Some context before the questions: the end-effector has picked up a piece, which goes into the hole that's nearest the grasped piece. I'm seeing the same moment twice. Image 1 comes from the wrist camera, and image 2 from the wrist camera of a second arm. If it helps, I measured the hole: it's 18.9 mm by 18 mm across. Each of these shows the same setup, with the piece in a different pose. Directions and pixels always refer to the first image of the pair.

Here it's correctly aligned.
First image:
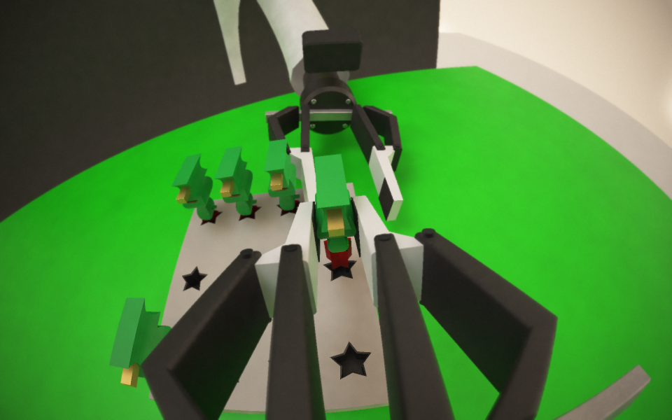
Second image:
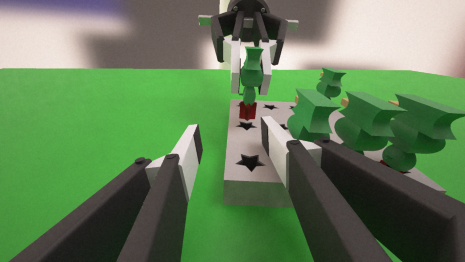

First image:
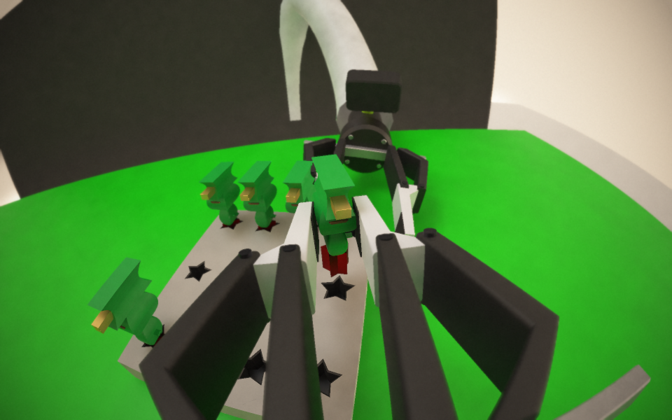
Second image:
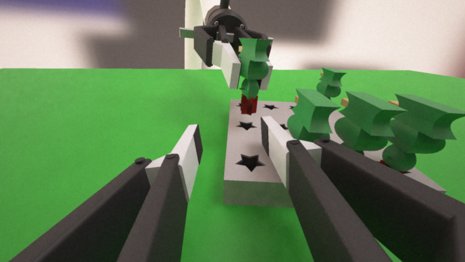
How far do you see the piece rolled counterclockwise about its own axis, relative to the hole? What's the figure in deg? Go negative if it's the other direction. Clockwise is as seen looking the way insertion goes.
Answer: 21
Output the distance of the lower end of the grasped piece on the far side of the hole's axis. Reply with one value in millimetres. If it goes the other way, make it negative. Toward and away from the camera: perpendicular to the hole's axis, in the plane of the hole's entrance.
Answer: 2.6
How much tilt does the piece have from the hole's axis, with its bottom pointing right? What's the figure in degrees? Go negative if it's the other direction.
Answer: 0
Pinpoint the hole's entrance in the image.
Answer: (337, 288)

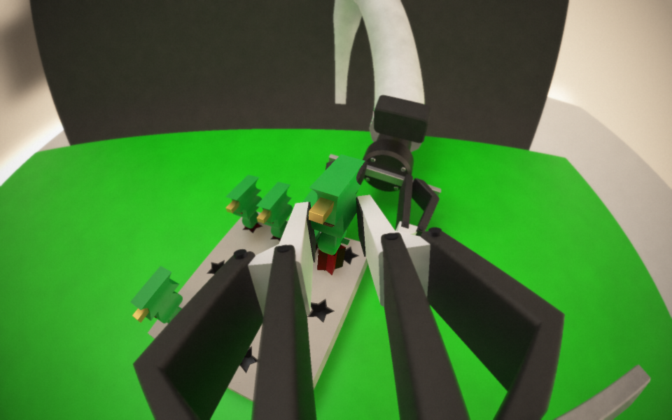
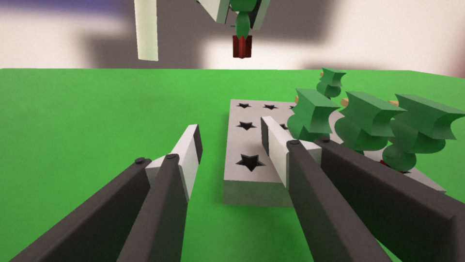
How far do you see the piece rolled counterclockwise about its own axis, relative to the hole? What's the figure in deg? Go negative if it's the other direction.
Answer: -1
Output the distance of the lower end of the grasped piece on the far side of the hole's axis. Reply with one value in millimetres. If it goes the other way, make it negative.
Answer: -4.6
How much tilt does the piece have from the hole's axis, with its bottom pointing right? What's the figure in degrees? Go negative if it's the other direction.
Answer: -5
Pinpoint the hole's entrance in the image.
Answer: (320, 310)
